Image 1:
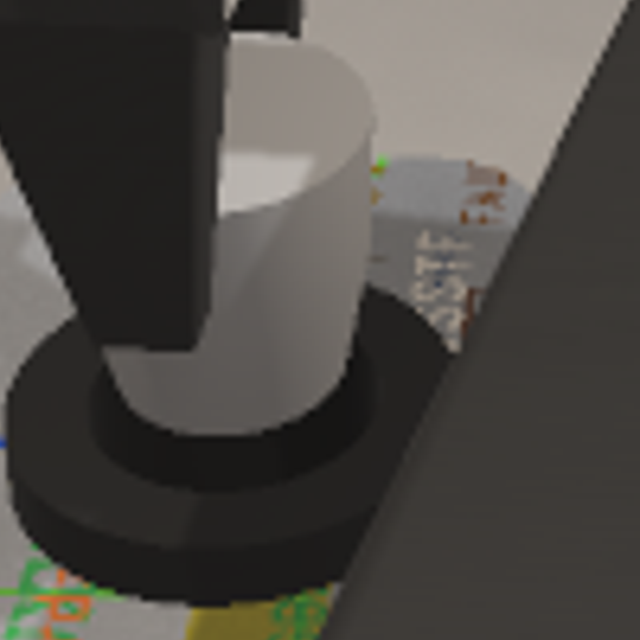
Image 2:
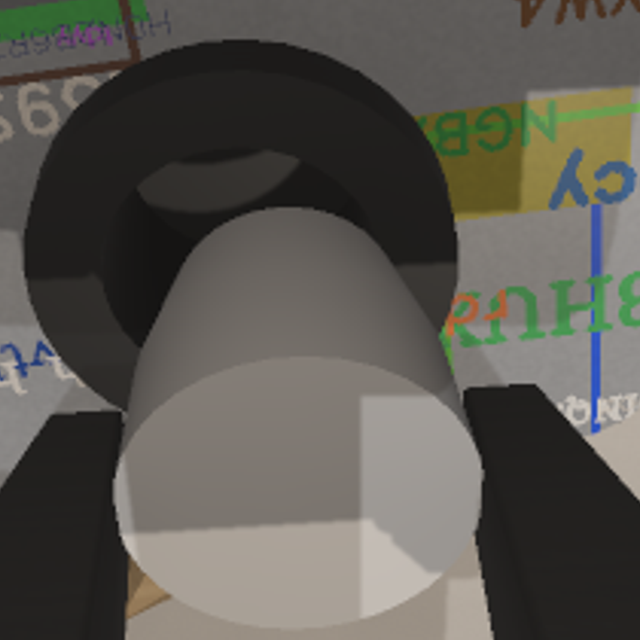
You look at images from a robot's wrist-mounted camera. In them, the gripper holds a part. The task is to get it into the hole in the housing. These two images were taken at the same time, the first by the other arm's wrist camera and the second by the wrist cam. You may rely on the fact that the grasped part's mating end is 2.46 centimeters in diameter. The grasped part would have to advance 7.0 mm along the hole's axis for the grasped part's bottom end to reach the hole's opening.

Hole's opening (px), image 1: [233, 397]
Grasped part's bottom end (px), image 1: [232, 361]
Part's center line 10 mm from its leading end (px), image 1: [223, 265]
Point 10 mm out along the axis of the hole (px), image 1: [227, 303]
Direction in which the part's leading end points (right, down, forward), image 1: [-0.02, 0.87, 0.49]
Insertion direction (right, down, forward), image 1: [-0.03, 0.88, 0.46]
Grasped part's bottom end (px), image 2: [286, 305]
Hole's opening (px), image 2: [241, 274]
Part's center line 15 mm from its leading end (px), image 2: [293, 417]
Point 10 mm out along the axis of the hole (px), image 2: [239, 339]
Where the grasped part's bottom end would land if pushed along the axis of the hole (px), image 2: [285, 261]
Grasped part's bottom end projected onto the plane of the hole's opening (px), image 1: [236, 427]

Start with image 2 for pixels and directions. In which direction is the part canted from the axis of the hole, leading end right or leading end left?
Left

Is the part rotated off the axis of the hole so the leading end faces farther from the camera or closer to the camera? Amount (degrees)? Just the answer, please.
1° closer

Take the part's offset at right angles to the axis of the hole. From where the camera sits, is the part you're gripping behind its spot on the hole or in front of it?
In front

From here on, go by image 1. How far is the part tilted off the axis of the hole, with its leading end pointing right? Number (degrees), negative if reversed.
1
